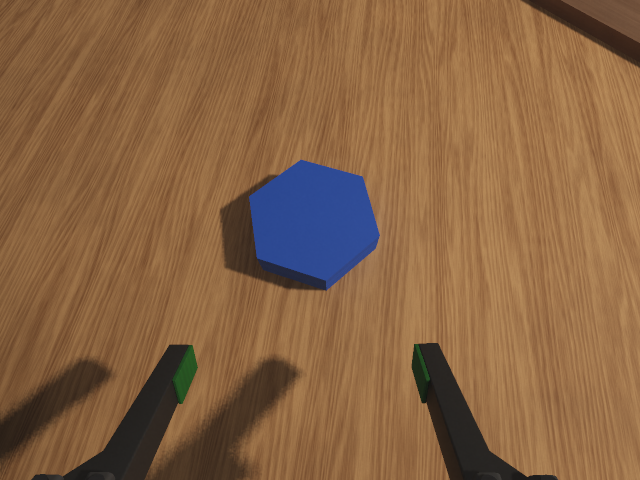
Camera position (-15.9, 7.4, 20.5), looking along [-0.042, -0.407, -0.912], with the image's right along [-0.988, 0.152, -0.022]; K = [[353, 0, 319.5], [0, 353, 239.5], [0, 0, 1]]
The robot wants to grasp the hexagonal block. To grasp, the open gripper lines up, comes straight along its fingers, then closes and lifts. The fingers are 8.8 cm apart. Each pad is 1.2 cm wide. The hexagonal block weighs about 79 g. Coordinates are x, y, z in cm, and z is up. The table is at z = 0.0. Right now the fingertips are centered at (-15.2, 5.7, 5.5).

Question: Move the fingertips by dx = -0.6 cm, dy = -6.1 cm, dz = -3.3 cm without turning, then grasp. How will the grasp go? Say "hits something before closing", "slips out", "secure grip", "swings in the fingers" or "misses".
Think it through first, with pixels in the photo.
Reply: Open fingertips: (225, 248) and (382, 247)
Their height above the table: 2.2 cm
Way in: clear.
The fingers overlap it by 0.4 cm from their tips.
They meet a corner or a slope.
That's too steep for friction to hold.
Answer: slips out
